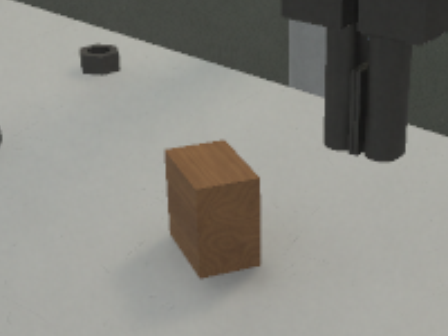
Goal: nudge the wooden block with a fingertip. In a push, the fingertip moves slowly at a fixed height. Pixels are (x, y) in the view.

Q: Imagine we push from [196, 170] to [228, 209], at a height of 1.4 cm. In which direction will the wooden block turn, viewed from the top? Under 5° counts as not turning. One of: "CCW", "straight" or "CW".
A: CW
